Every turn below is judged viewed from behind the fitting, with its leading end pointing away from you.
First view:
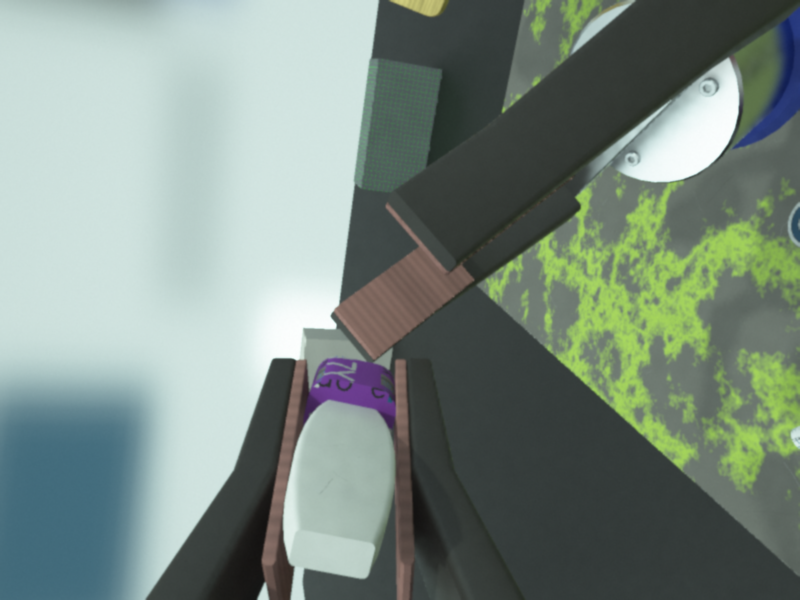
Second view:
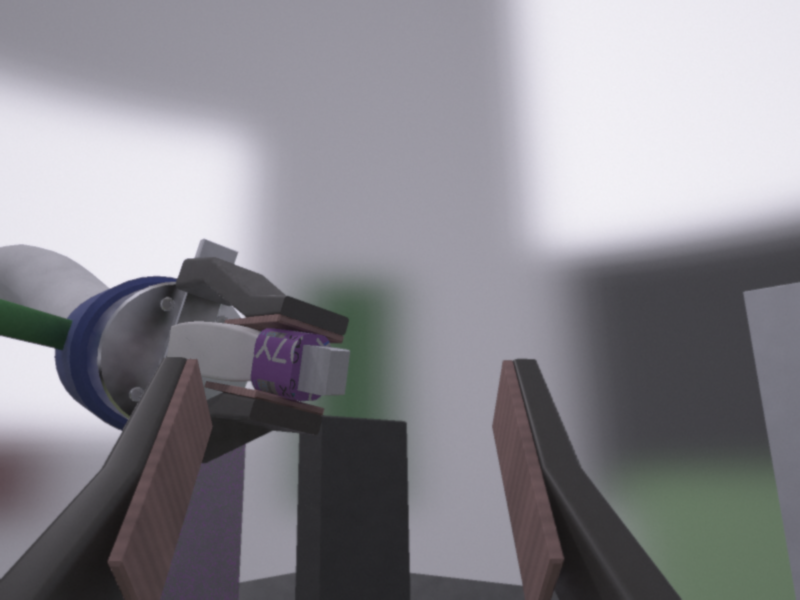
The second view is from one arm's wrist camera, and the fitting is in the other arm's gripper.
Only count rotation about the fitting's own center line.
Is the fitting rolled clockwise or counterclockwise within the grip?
clockwise
